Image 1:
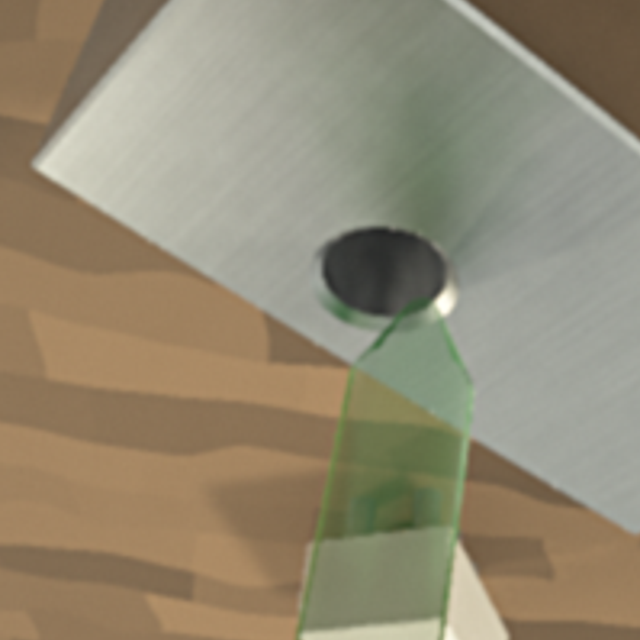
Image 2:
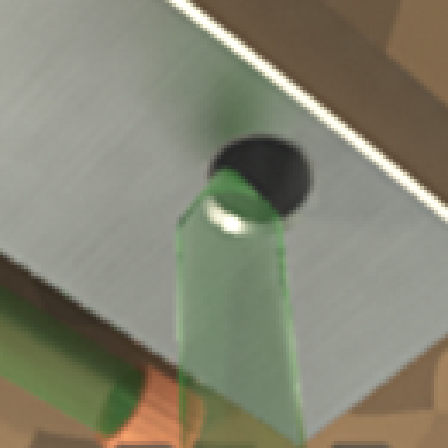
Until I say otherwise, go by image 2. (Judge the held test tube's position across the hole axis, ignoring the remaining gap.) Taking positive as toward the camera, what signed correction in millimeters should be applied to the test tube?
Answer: -2.0 mm

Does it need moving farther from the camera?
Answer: Yes.

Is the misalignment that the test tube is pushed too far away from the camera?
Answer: No

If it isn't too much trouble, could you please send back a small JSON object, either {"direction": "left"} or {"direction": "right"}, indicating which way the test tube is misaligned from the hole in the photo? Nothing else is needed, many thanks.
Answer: {"direction": "left"}

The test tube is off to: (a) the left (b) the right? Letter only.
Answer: a

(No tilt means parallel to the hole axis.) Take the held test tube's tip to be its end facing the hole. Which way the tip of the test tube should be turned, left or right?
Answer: It should be turned to the right.

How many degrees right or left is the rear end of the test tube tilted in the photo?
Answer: 3.0° right.
